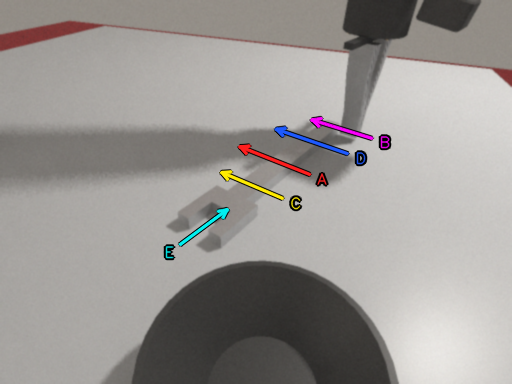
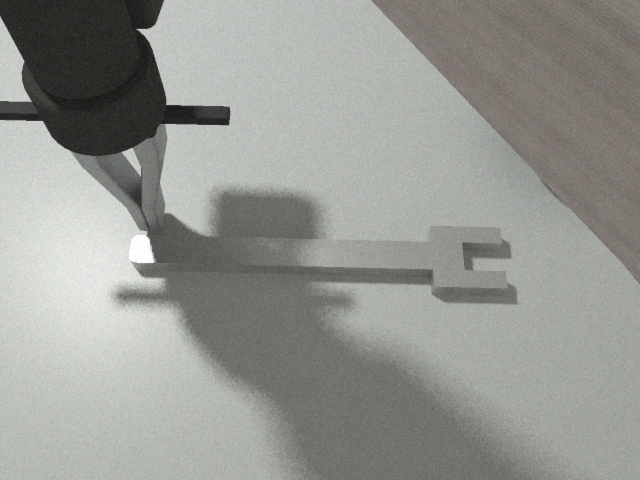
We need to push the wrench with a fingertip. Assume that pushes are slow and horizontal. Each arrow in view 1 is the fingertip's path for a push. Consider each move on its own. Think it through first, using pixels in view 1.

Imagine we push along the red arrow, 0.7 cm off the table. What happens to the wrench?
Center of mass: (276, 169)
Path: (309, 174) to (240, 146)
Looking along the push, its line passes 1.1 cm right of the center of mass.
Pushing on the right turns it counterclockwise.
Answer: It slides, and turns counterclockwise by about 30° (seen from above).

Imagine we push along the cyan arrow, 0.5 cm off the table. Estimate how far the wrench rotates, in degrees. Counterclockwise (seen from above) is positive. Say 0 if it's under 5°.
Center of mass: (276, 169)
Path: (180, 244) to (227, 209)
Looking along the push, its line passes 0.3 cm right of the center of mass.
That leaves almost no lever to turn it.
Answer: 0
